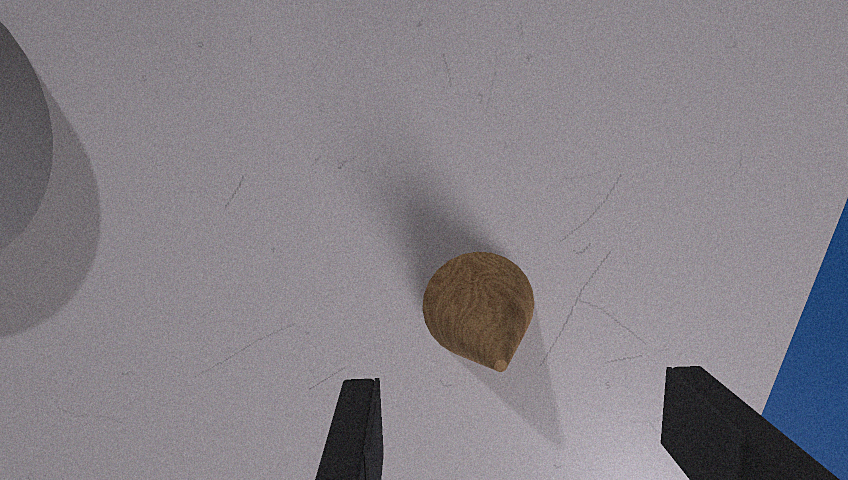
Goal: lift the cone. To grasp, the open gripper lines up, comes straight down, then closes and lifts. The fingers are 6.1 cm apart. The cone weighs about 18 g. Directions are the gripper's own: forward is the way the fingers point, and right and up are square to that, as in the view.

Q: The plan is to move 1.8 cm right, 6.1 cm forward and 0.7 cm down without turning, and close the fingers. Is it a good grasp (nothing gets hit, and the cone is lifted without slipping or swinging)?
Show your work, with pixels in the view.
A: Open fingertips: [446, 332] and [625, 326]
Their height above the table: 2.9 cm
Way in: clear.
The fingers overlap it by 2.3 cm from their tips.
Width at the pads: 2.1 cm
Once gripped, the pads press on it about 20° from head-on.
Weight: about 18 g
Center of mass: [483, 319], 0.1 cm horizontally from the middle of where it's gripped
The pads can hold that.
Answer: Yes
